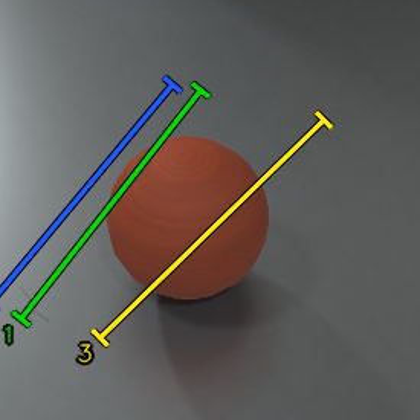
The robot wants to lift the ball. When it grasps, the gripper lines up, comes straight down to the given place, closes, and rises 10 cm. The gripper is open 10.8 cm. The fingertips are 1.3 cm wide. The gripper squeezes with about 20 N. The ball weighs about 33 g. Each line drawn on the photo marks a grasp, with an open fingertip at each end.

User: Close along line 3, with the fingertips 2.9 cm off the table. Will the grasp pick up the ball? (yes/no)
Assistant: yes
